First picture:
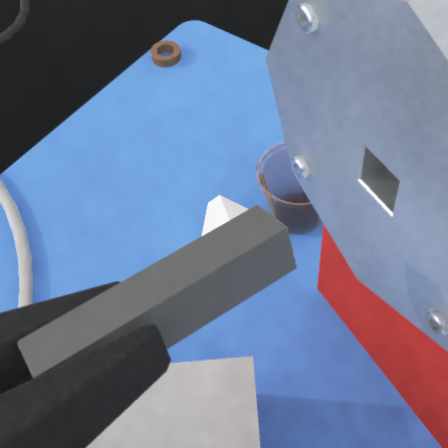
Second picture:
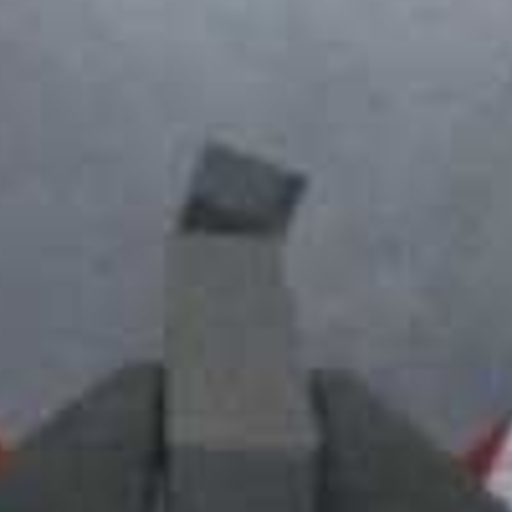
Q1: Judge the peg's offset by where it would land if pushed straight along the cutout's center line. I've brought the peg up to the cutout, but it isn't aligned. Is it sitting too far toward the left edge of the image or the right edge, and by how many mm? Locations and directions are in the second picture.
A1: The left edge, 2 mm
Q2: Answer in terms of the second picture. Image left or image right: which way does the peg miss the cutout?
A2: Image left
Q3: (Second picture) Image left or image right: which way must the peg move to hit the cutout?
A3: Image right
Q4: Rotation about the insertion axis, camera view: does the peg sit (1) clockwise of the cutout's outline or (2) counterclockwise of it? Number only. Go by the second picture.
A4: 2
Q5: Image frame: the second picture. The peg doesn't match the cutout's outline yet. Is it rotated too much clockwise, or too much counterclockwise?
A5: It's rotated too much counterclockwise.
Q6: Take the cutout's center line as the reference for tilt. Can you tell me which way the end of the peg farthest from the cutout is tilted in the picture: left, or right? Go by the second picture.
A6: Right
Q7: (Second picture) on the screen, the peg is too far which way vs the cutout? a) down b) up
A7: a
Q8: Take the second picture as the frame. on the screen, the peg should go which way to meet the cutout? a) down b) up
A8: b
